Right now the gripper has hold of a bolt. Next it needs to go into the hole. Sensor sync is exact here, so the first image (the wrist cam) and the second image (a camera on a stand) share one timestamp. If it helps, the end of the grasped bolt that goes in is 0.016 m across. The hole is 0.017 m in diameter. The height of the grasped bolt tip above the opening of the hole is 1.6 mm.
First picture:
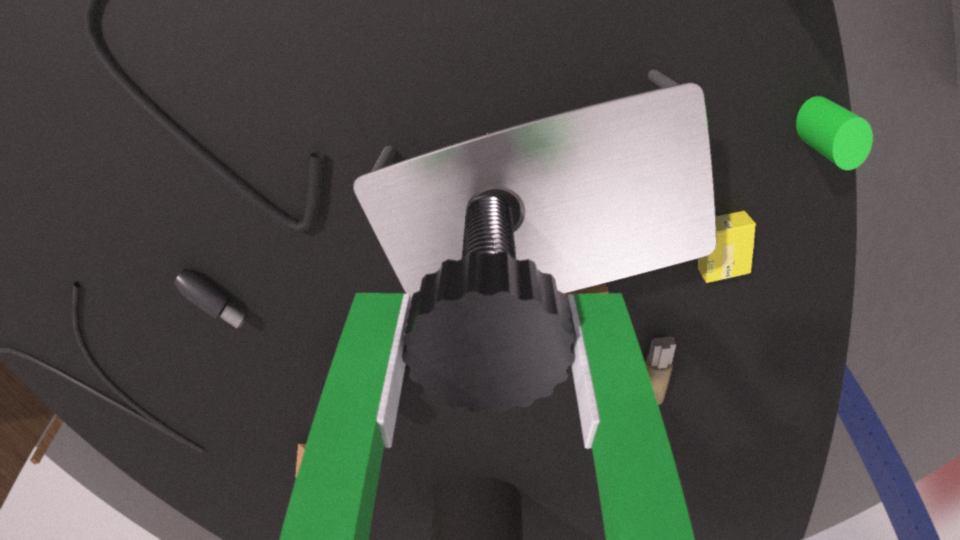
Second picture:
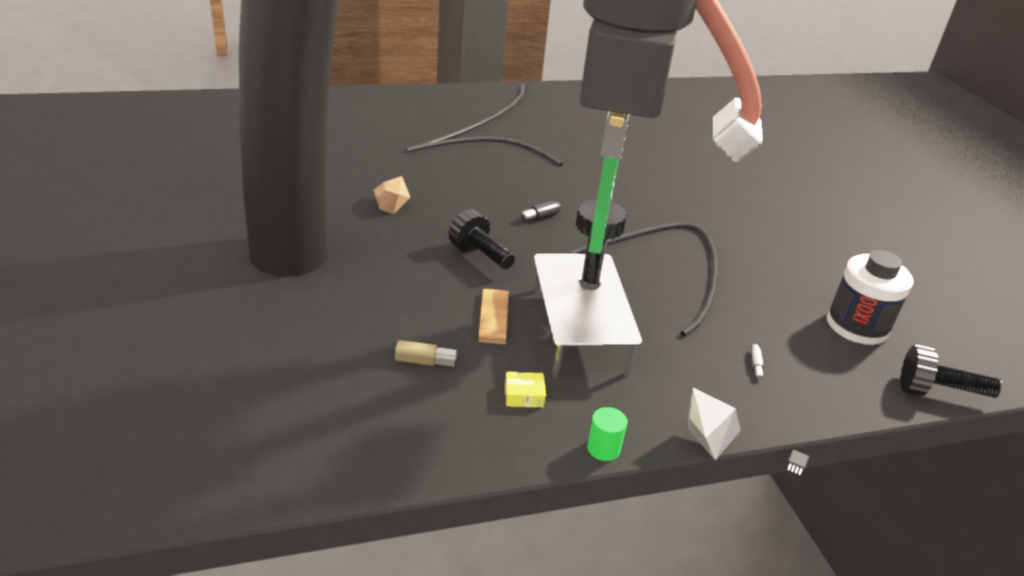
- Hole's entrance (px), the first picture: (495, 212)
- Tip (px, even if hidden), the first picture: (488, 214)
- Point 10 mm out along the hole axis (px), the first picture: (496, 227)
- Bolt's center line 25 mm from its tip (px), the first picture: (488, 256)
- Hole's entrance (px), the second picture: (589, 283)
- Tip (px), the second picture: (590, 280)
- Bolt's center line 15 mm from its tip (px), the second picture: (592, 265)
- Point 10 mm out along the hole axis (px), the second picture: (591, 273)
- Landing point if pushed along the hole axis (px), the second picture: (590, 281)
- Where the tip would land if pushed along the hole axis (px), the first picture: (488, 212)
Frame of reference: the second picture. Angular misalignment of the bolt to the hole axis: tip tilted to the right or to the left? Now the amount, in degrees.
0°
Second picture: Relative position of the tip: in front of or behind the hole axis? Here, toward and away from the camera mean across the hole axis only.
Behind
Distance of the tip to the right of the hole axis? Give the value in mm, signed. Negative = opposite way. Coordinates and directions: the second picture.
0.2
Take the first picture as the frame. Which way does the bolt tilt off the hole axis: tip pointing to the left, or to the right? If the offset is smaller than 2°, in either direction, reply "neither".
neither
